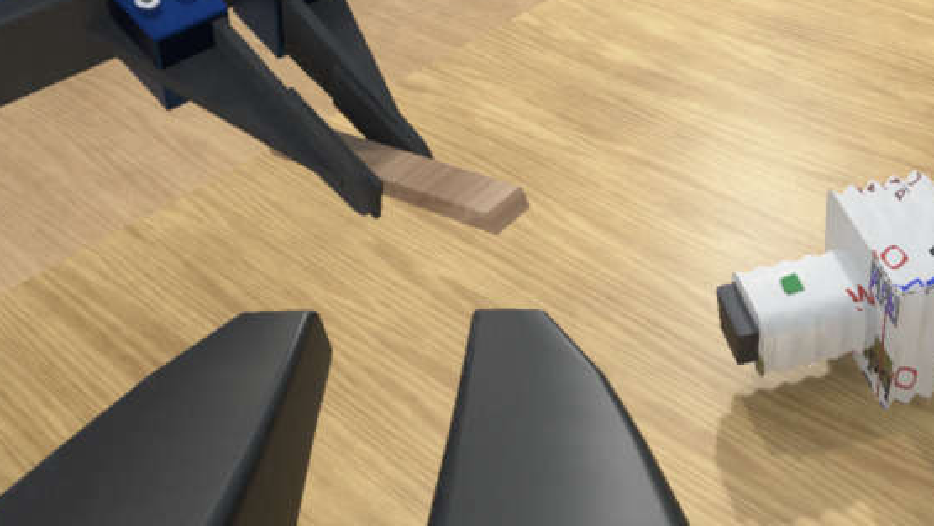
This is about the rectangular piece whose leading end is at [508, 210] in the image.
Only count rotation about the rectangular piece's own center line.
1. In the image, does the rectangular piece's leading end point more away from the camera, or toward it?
toward

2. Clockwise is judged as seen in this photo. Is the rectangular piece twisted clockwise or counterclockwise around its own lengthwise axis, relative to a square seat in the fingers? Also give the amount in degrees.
counterclockwise, 6.8°
